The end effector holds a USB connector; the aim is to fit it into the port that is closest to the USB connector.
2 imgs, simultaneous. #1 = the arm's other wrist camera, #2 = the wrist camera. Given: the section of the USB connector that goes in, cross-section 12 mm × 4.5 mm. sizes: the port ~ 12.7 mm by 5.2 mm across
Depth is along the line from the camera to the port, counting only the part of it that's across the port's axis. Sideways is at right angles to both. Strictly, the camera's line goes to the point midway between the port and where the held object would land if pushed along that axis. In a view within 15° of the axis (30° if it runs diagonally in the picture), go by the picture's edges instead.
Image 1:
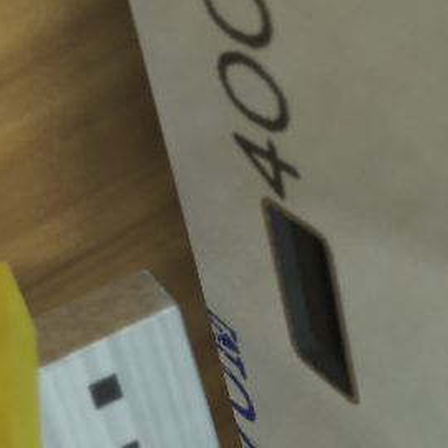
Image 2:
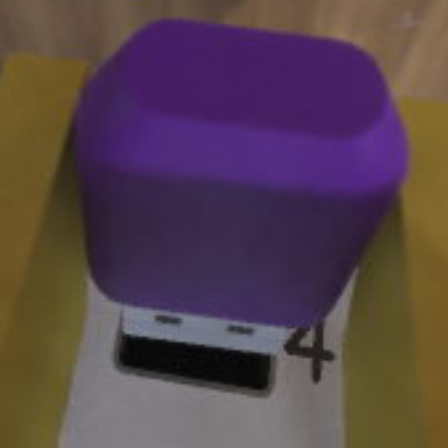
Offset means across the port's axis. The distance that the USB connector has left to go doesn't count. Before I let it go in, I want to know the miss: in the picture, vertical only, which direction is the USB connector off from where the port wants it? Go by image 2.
Up

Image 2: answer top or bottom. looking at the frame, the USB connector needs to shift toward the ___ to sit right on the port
bottom

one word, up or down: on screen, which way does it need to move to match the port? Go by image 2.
down

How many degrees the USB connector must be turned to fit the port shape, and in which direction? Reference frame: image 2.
2° clockwise

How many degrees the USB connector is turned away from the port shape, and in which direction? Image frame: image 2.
2° counterclockwise

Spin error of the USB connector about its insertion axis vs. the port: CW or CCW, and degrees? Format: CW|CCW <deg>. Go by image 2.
CCW 2

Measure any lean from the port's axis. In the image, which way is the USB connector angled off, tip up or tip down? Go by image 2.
Tip down

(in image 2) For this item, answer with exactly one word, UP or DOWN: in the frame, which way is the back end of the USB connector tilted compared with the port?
UP

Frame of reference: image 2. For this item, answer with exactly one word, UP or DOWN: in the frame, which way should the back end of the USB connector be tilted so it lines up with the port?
DOWN
